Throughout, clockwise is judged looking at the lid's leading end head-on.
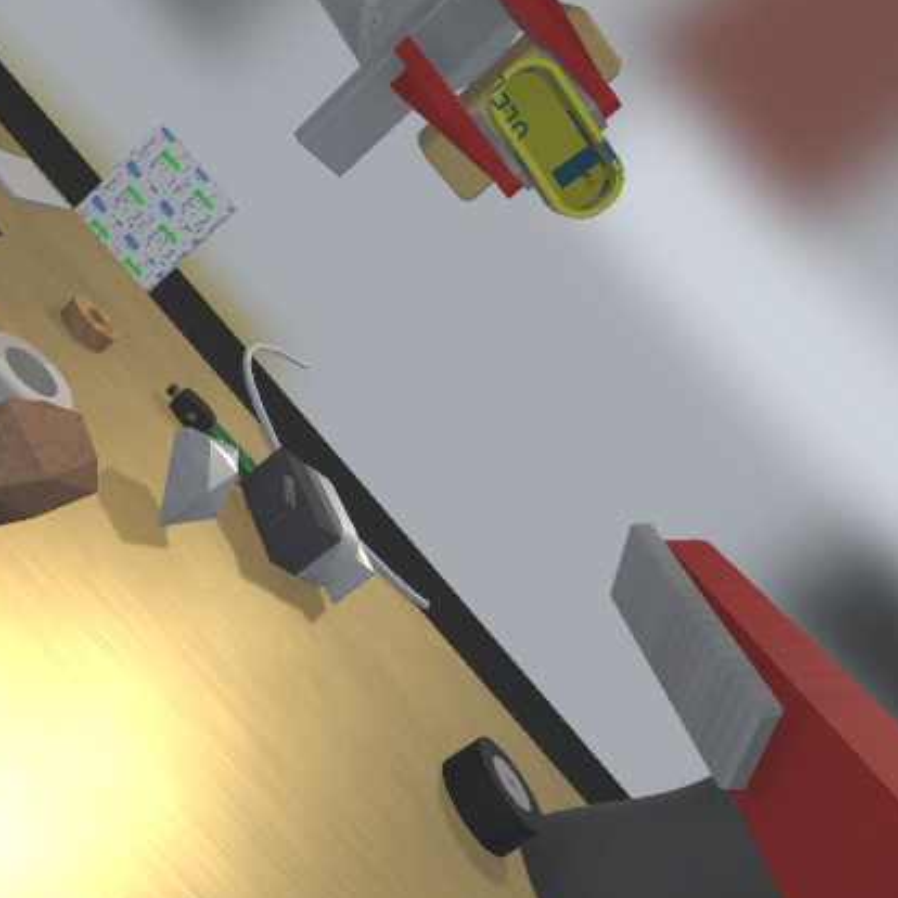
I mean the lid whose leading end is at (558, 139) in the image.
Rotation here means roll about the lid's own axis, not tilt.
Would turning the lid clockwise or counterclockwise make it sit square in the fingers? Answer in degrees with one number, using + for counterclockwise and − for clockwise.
4
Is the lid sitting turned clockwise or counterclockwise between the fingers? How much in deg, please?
Clockwise, 4 degrees
